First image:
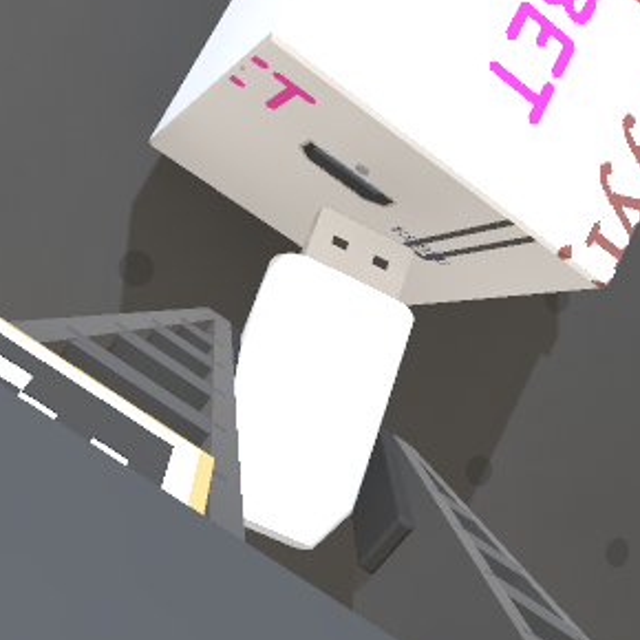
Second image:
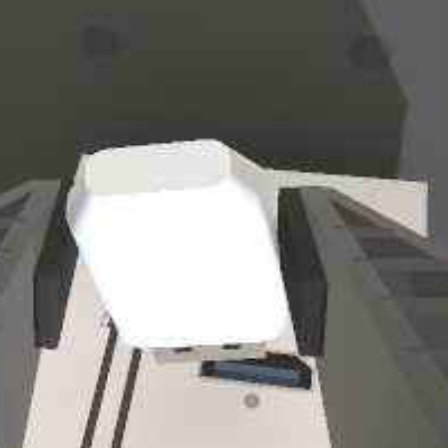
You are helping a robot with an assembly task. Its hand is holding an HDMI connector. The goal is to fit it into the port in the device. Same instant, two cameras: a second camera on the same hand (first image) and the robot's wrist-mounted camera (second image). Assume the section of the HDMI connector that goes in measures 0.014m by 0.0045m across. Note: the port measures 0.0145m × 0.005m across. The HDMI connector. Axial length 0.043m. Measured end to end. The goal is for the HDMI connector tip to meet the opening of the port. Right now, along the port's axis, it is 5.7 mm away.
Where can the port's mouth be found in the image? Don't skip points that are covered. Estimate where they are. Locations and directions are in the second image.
(256, 366)

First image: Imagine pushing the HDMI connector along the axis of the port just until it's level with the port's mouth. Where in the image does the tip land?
(381, 197)

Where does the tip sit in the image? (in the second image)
(210, 345)

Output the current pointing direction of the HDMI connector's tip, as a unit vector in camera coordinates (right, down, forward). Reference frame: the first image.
[0.34, -0.88, 0.33]

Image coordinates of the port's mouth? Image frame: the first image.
(344, 175)

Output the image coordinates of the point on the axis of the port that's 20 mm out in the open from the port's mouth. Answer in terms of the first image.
(277, 300)

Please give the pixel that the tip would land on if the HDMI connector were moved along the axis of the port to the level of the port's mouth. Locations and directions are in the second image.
(212, 369)

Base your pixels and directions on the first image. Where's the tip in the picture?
(362, 232)

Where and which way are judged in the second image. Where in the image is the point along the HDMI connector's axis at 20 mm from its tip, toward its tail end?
(189, 275)

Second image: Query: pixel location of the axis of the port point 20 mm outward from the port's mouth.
(256, 275)

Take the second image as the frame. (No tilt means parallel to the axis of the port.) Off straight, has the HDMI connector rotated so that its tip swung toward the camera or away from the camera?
Away from the camera

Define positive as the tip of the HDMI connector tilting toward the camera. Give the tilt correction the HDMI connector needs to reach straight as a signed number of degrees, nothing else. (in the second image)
10

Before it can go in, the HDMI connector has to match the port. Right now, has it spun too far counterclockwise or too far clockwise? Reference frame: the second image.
counterclockwise

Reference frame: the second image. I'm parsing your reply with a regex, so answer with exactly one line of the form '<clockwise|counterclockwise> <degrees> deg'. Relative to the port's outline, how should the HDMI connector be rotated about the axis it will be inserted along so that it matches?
clockwise 9 deg

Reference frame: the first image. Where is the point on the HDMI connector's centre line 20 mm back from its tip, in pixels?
(317, 360)

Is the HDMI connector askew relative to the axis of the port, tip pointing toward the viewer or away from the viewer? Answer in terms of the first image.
away
